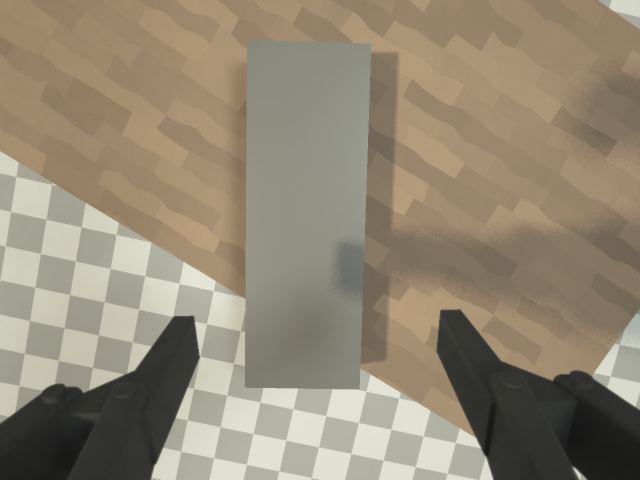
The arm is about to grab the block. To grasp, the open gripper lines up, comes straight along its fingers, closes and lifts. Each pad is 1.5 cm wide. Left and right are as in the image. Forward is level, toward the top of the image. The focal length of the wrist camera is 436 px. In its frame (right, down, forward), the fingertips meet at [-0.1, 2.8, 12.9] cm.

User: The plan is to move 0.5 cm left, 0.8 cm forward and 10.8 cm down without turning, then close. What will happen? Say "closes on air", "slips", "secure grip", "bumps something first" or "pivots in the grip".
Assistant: secure grip

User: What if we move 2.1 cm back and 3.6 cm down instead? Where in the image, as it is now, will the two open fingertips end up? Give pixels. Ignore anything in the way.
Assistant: [224, 359] and [410, 355]

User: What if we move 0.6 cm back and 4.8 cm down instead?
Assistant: [229, 313] and [404, 309]
